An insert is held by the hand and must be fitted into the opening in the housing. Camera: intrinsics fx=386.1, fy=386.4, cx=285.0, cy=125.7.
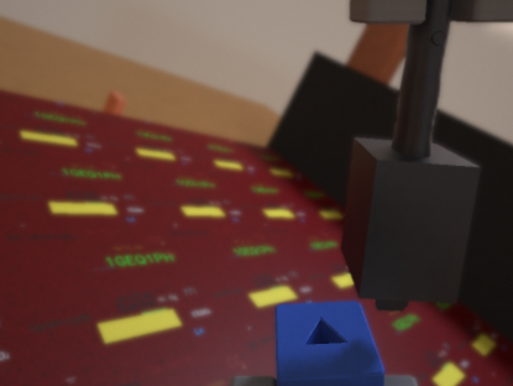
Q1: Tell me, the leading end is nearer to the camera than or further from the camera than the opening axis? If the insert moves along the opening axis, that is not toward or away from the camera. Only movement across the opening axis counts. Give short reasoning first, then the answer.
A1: Leading end at (387, 306), opening at (323, 334)
Gap along the axis ≈ 3.8 mm
Pushed straight in, it lands at (386, 325)
Its miss has a component of 16.0 px further from the camera
Scale that way ≈ 3.92 px/mm
Offset = 16.0 / 3.92 = 4.1 mm
Final answer: further
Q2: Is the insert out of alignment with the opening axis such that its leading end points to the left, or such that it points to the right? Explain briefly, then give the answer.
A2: Leading end at (387, 306)
50 mm back along its center line: (429, 17)
If it were straight, that would be at (396, 15)
The difference has a component of 34.5 px to the right
At about 6.74 px/mm, that's 34.5 / 6.74 = 5.1 mm
Its back end leans asin(5.1 / 50) = 6° that way, so its leading end points to the left
Final answer: left
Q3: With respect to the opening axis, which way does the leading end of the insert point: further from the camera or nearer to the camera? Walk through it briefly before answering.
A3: If it were straight, the insert would be seen about 55° from end-on
It's seen about 58° from end-on
Its back end leans 58 - 55 = 3° further from the camera, so its leading end points nearer to the camera
Final answer: nearer
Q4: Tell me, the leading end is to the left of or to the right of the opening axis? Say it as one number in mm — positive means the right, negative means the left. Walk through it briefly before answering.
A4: Leading end at (387, 306), opening at (323, 334)
Gap along the axis ≈ 3.8 mm
Pushed straight in, it lands at (386, 325)
Its miss has a component of 63.3 px to the right
Scale that way ≈ 5.74 px/mm
Offset = 63.3 / 5.74 = 11.0 mm
Final answer: +11.0
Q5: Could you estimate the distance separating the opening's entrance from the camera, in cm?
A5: 7.7 cm
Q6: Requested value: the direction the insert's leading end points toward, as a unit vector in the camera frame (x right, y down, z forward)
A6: [-0.09, 0.98, 0.17]
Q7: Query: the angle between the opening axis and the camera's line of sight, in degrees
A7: 51°
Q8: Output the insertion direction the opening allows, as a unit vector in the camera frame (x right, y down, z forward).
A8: [0.02, 0.98, 0.19]
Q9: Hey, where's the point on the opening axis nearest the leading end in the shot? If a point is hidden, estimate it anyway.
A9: (323, 314)
